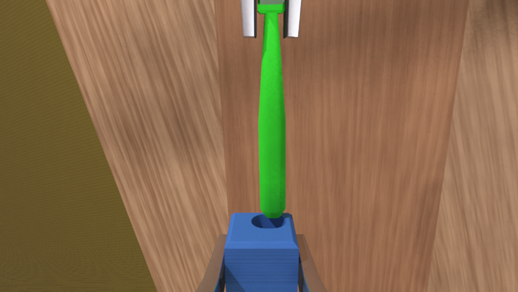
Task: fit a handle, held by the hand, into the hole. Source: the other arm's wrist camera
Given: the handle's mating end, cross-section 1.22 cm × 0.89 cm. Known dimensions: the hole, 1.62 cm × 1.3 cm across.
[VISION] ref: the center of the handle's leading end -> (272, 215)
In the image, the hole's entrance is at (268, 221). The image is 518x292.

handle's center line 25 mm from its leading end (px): (272, 166)
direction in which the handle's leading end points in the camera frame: [0.02, 0.97, 0.25]
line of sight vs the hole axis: 61 deg
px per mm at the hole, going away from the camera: 1.1
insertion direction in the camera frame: [0.00, 0.97, 0.25]

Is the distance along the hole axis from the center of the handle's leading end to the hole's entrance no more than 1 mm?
yes
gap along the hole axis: 0 mm
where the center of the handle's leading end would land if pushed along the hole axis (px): (272, 215)
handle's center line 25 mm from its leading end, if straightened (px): (273, 166)

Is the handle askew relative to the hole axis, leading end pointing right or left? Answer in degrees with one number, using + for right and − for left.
1

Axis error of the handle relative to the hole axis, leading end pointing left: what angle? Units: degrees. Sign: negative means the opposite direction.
-1

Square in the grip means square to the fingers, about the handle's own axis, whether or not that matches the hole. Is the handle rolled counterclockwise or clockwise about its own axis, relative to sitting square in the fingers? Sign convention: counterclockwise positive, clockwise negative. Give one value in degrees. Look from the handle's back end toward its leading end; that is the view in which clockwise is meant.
0

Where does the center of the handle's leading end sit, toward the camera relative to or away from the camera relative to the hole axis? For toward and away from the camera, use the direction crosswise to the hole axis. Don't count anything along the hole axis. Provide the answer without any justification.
away
